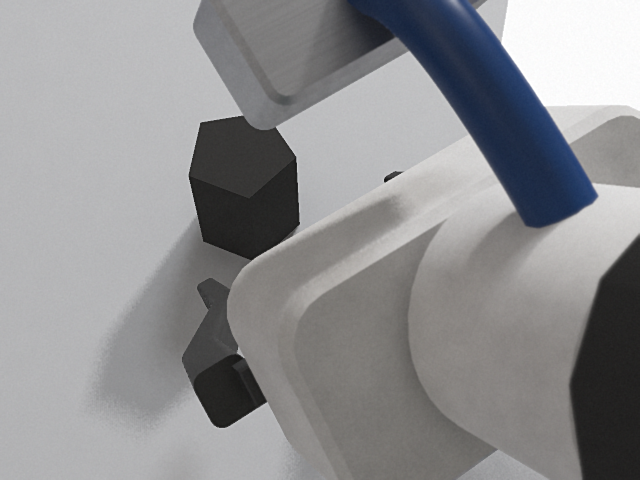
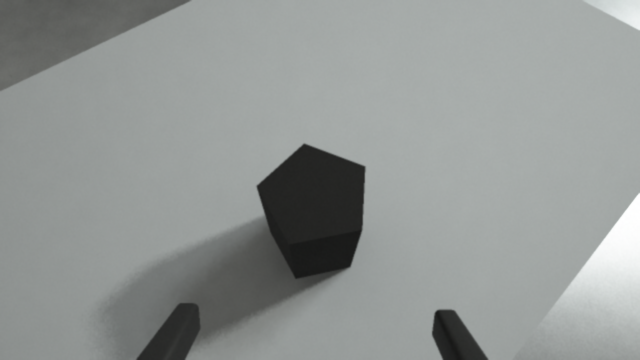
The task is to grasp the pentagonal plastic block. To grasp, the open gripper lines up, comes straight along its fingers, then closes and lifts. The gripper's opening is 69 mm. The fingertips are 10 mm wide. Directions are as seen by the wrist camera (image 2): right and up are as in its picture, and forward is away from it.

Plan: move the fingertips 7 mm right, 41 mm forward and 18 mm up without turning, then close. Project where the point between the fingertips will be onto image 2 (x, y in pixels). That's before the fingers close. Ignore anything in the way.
(335, 237)

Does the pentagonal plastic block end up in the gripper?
Yes.

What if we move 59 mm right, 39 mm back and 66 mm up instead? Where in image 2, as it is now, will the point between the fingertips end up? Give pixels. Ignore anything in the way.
(632, 51)

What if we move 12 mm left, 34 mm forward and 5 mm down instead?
(285, 298)
